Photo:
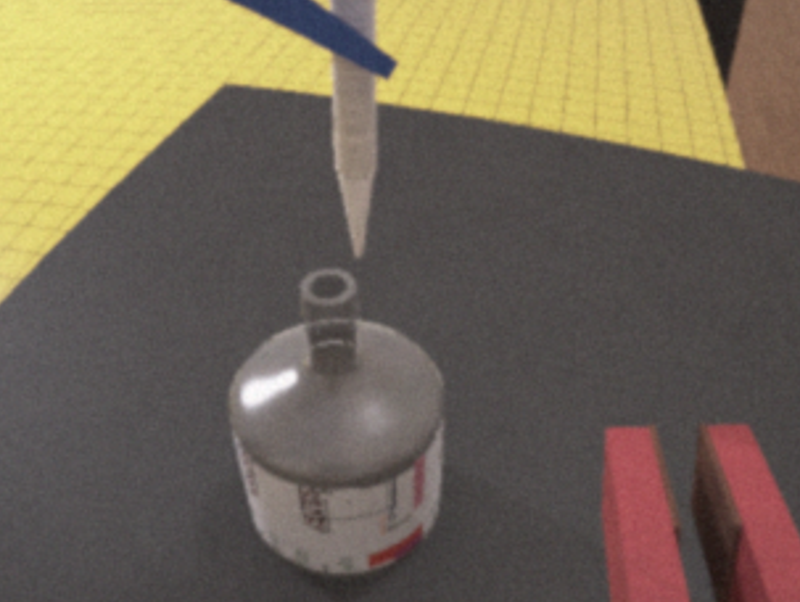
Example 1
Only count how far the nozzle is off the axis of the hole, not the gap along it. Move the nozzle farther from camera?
No
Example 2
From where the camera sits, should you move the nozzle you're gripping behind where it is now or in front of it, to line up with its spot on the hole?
In front
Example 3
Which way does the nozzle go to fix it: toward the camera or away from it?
Toward the camera, 2.6 mm.
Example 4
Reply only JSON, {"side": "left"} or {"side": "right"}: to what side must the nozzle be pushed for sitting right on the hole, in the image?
{"side": "left"}
